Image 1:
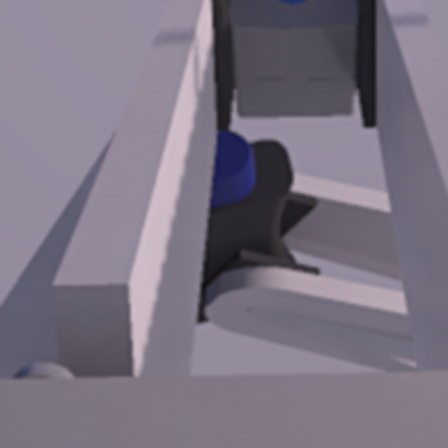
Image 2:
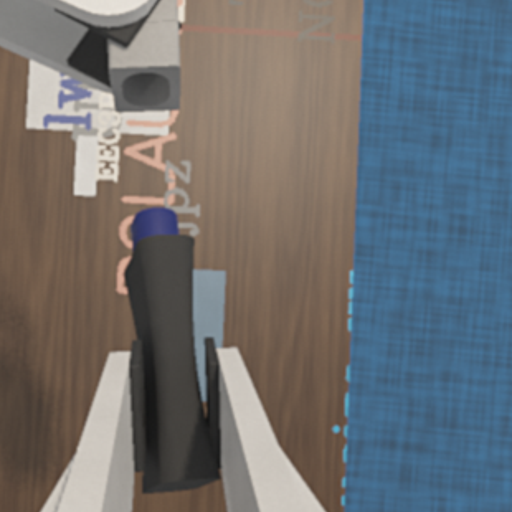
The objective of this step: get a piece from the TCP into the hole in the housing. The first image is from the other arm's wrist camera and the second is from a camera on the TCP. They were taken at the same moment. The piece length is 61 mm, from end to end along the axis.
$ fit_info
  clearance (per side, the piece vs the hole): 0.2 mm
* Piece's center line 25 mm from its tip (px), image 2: (163, 322)
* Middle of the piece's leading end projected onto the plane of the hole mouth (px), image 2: (150, 123)
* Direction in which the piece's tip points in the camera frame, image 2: [-0.09, -0.96, 0.28]
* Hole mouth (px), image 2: (146, 90)
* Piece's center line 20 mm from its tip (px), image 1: (222, 204)
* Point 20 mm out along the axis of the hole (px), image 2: (148, 173)
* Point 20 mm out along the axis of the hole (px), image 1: (296, 142)
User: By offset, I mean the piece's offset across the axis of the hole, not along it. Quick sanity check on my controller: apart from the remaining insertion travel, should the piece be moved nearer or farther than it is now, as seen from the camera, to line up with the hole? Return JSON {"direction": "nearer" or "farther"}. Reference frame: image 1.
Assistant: {"direction": "nearer"}
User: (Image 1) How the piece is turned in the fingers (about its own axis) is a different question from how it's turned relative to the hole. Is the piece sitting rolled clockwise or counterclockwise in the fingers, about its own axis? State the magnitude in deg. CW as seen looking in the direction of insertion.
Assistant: 13° clockwise
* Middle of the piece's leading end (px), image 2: (153, 219)
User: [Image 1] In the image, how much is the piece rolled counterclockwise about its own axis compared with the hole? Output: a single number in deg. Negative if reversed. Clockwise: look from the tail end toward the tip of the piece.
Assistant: -13
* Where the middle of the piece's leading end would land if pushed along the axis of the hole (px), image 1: (204, 78)
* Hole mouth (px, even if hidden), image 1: (295, 78)
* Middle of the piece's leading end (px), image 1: (213, 156)
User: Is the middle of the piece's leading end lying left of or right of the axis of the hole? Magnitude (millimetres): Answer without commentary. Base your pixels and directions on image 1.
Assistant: 15.2 mm left
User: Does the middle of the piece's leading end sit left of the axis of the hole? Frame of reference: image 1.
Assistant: Yes
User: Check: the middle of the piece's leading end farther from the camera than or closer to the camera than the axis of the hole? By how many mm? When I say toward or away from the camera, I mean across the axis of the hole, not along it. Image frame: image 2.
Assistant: 15.3 mm farther
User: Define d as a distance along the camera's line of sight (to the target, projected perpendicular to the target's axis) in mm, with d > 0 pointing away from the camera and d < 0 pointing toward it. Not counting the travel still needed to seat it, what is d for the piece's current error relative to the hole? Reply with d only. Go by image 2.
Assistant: 15.3
